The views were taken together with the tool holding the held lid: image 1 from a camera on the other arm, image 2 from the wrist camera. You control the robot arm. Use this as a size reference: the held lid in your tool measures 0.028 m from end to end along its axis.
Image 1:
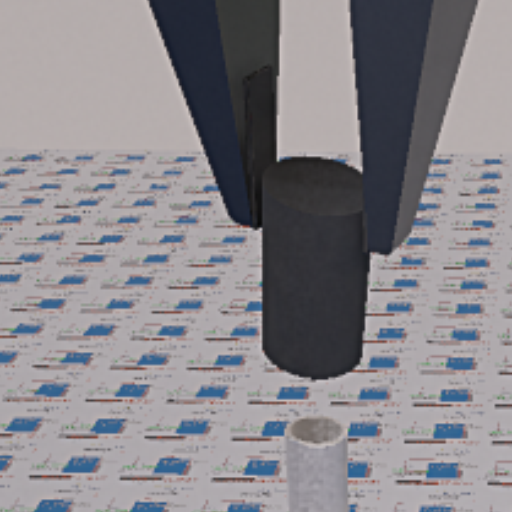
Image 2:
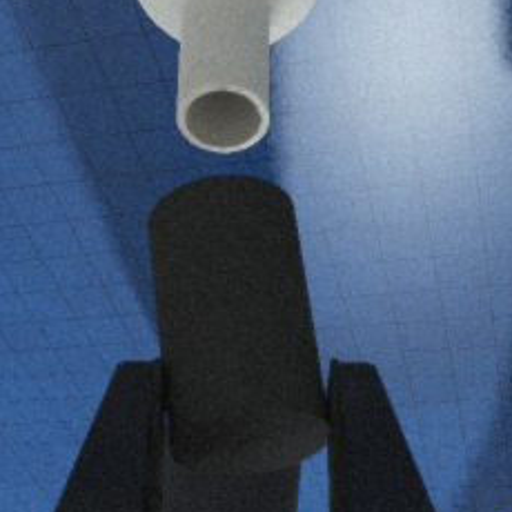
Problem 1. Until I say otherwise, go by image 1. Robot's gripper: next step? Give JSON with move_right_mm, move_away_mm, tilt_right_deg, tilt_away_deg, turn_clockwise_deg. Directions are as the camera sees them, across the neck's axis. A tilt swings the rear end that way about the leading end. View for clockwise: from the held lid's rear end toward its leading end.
{"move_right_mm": 0.2, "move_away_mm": 0.4, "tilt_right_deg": -4, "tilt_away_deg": 9, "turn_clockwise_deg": 0}

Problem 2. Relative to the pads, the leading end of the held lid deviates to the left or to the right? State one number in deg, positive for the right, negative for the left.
-7

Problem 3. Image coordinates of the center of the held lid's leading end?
(312, 349)

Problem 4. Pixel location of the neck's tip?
(316, 429)

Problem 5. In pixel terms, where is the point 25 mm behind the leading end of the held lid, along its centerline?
(318, 203)

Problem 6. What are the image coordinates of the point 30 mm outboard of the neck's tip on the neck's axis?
(310, 255)

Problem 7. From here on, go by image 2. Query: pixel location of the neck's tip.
(223, 119)

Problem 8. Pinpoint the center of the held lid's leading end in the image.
(220, 218)

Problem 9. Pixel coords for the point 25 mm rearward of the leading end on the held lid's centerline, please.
(248, 420)

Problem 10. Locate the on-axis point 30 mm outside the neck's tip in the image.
(218, 326)

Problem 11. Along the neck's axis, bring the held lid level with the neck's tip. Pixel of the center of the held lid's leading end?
(223, 122)

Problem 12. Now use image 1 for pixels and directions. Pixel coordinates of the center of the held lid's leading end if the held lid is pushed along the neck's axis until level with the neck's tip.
(315, 430)

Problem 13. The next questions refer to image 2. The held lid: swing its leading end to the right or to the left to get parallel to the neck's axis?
right

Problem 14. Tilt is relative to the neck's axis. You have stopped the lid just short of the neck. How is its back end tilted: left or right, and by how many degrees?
Right, 7°
